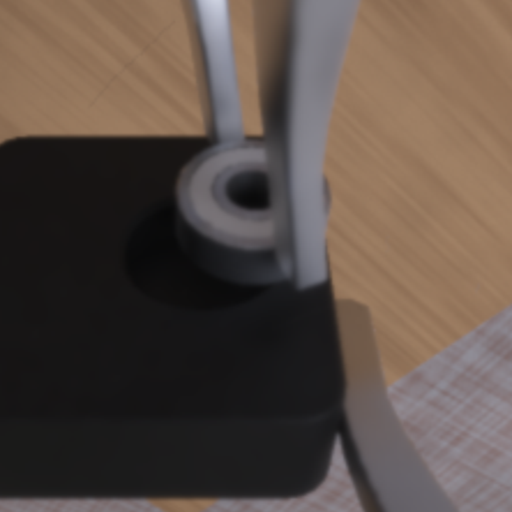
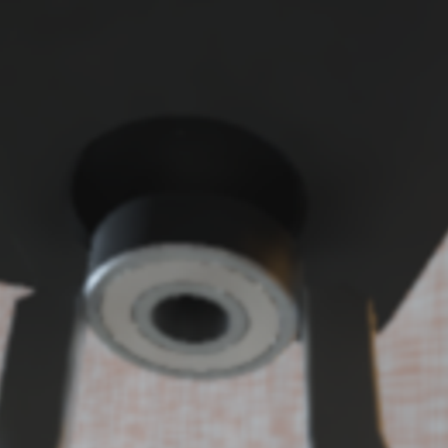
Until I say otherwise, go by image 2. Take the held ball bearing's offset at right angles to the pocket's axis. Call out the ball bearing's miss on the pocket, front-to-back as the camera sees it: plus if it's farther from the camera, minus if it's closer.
+7 mm
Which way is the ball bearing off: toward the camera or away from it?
Away from the camera, 7 mm.
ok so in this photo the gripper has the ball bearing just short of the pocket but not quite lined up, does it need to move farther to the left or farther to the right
farther to the left
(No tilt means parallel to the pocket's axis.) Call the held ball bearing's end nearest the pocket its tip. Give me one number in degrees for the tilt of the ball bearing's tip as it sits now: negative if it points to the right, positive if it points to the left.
-4°
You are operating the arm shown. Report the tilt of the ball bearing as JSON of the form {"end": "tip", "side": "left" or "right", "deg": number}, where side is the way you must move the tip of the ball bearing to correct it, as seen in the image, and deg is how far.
{"end": "tip", "side": "left", "deg": 4}
